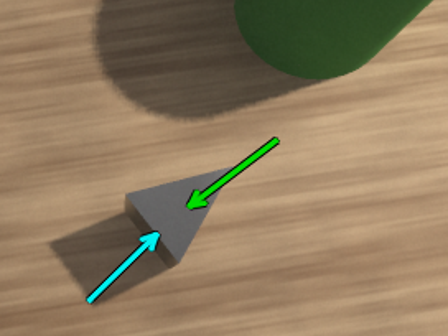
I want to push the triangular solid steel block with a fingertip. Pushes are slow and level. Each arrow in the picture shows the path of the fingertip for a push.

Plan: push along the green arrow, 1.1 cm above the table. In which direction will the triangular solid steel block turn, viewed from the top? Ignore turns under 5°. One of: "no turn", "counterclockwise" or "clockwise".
no turn
